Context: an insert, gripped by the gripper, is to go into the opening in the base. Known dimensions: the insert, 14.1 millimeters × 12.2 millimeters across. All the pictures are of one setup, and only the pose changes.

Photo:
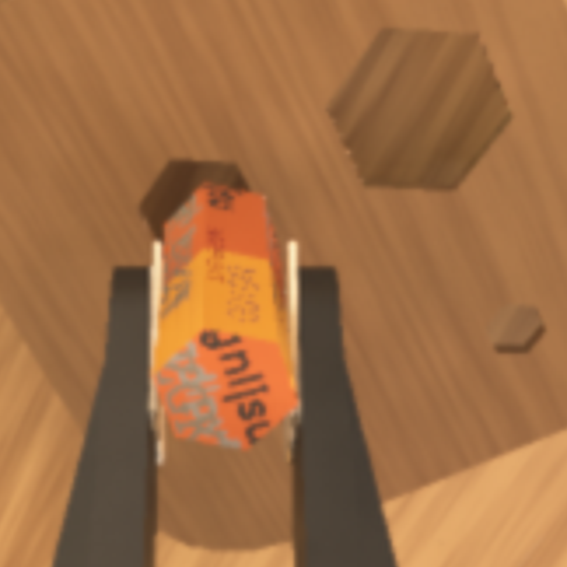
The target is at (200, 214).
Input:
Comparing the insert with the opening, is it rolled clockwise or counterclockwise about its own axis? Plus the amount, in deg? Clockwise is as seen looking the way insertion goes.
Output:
Clockwise, 9°
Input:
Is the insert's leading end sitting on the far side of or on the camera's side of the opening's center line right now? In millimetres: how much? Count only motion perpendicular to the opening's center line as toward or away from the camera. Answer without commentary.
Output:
0 mm
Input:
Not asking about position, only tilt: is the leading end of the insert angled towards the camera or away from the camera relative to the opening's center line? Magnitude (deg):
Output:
Towards, 2°

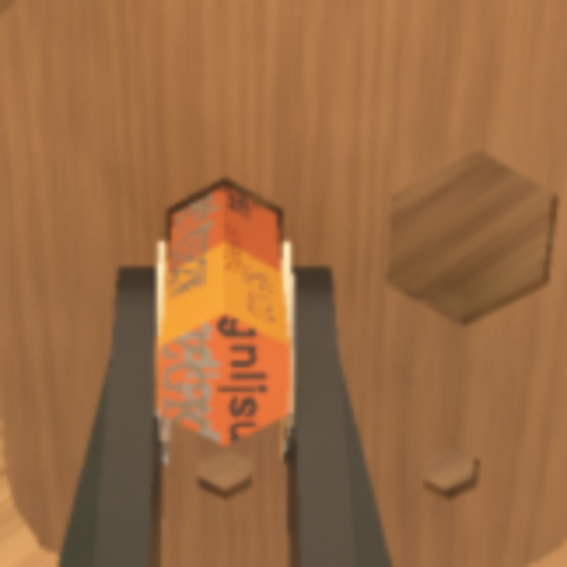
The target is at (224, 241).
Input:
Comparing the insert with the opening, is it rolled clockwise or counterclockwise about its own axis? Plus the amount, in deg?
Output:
0°
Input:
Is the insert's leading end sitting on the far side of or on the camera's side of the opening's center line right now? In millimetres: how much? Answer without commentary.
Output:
0 mm
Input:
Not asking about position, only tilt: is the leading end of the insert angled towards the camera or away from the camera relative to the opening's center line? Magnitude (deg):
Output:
0°

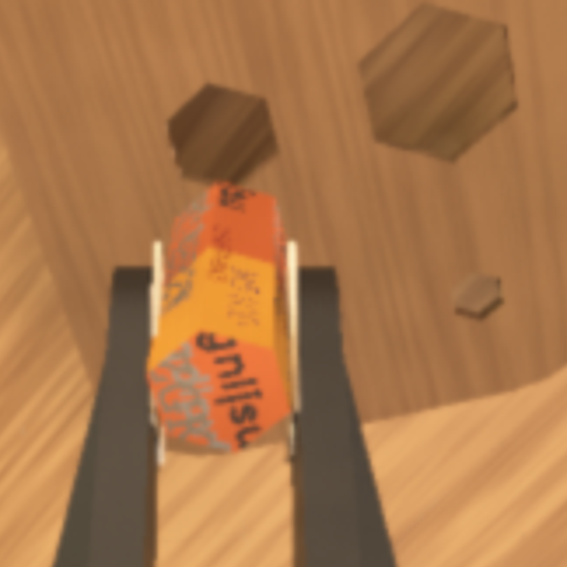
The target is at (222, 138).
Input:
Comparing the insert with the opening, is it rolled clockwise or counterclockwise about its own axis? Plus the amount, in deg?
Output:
0°
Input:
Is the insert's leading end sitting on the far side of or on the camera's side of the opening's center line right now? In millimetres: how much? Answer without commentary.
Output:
Far side, 4 mm
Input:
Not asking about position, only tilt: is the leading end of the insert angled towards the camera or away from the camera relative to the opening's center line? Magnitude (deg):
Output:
0°

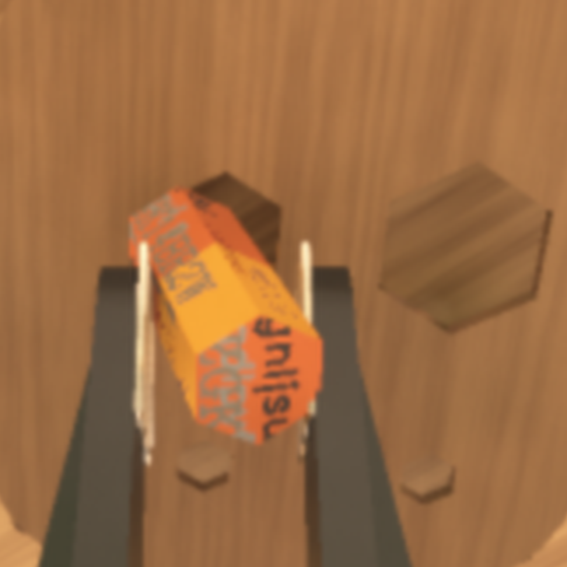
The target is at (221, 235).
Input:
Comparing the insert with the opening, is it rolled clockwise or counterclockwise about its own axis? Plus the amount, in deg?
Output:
Counterclockwise, 4°
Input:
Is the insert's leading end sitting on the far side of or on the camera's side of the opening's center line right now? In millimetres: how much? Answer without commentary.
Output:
0 mm
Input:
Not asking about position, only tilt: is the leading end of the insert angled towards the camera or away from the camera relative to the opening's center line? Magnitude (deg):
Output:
0°

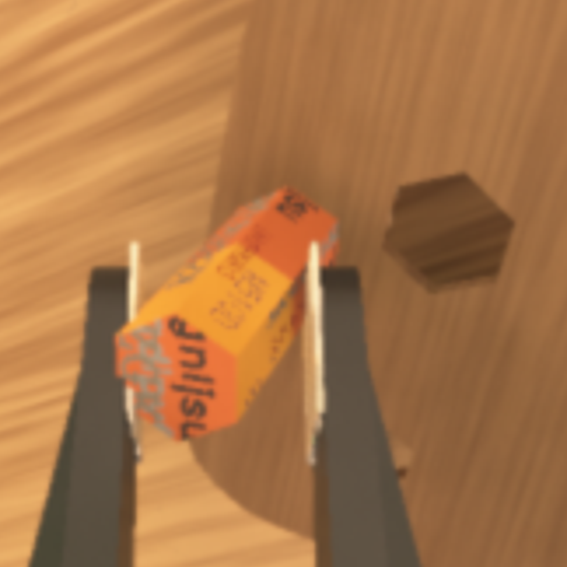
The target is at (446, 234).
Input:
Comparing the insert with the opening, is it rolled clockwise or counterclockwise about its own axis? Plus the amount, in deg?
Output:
Counterclockwise, 10°
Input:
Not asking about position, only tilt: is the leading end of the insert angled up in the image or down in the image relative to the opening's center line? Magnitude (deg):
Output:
Down, 1°
